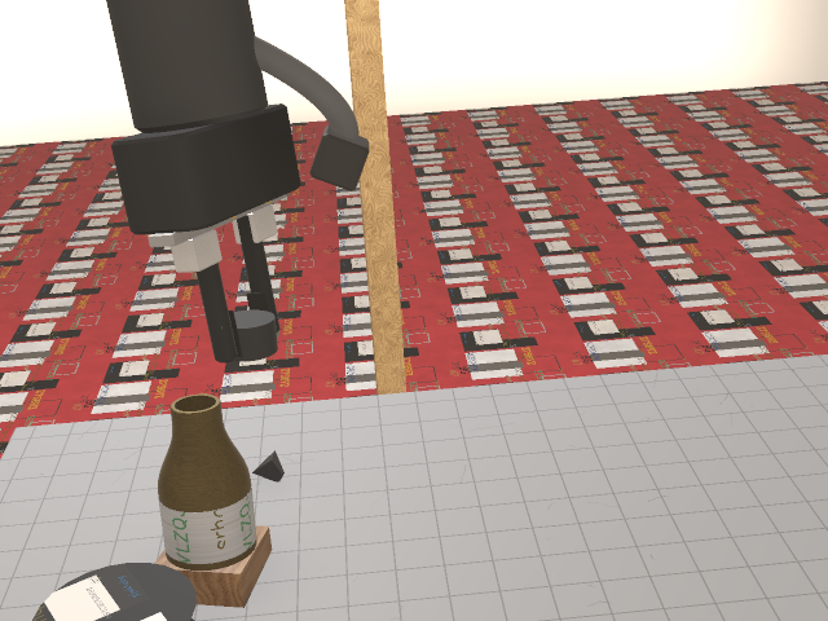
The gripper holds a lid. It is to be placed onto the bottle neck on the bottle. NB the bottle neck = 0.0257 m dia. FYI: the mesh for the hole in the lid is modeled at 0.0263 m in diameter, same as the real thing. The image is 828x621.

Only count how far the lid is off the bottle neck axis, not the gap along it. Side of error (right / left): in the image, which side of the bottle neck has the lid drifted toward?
Right
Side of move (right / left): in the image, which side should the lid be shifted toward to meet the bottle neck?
Left
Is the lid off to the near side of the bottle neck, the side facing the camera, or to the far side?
far
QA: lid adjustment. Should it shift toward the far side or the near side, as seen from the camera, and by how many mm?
Near side, 26 mm
